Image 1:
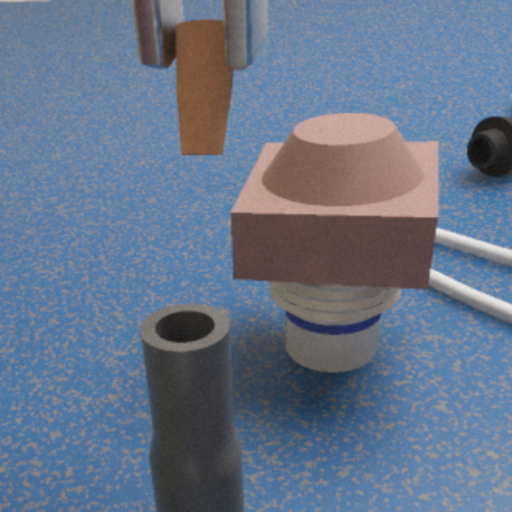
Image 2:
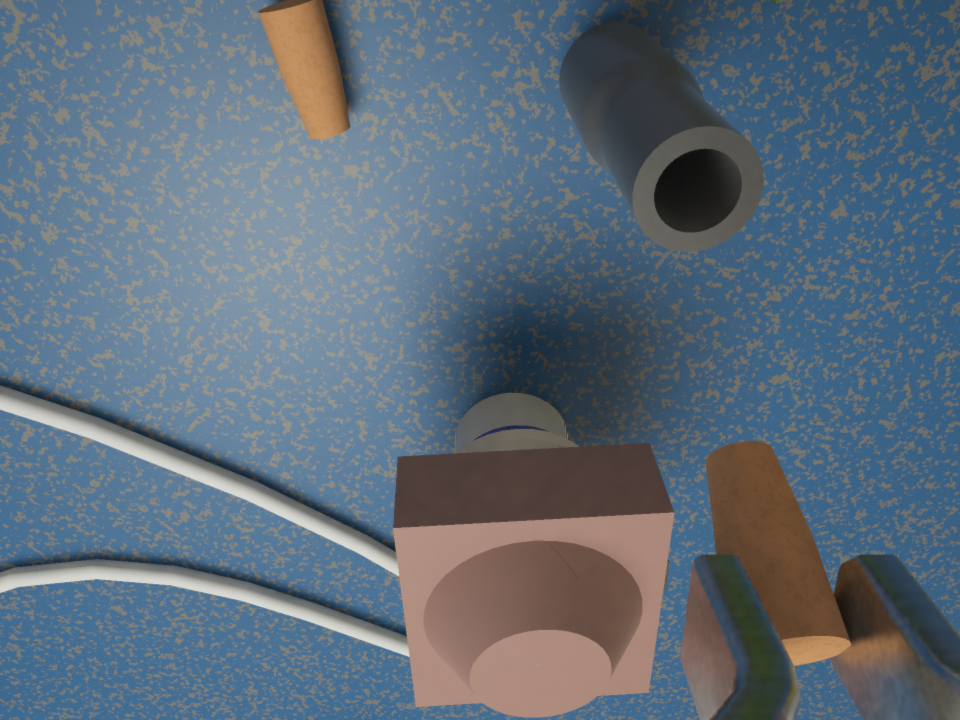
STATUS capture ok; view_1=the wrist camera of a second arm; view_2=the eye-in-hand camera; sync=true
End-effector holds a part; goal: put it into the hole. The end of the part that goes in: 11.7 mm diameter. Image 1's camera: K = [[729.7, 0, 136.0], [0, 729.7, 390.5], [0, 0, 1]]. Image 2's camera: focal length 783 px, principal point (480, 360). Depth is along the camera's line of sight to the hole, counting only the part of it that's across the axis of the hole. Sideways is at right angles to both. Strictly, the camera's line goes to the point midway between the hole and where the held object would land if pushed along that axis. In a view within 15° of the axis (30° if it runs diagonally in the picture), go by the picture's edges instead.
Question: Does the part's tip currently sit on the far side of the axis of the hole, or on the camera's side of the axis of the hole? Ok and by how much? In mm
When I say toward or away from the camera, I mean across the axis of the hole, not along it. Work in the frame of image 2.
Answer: far side, 23 mm
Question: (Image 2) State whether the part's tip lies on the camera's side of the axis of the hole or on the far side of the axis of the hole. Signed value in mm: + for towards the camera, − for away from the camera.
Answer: -23
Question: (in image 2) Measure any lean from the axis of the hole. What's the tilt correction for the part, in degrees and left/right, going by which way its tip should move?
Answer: 11° left
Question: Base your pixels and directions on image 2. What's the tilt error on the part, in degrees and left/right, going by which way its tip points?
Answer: 11° right
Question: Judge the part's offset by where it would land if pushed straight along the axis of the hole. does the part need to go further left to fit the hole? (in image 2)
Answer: no
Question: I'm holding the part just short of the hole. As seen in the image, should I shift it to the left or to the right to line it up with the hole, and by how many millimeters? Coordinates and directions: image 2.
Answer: To the right, 13 mm
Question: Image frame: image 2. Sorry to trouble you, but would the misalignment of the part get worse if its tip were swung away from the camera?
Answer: No
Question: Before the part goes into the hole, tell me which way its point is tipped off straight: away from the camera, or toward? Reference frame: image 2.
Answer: Toward
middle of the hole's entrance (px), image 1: (184, 326)
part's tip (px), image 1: (201, 155)
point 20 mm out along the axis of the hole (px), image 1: (177, 237)
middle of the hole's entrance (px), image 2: (697, 191)
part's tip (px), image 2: (739, 457)
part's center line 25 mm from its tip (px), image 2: (792, 650)
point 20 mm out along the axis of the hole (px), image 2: (743, 252)
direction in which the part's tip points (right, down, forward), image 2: [-0.05, -0.81, 0.59]
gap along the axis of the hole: 26 mm
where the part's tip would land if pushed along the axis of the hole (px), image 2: (686, 350)
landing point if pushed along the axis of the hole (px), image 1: (208, 265)
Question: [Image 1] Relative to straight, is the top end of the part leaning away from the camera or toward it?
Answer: It leans 20 degrees away from the camera.
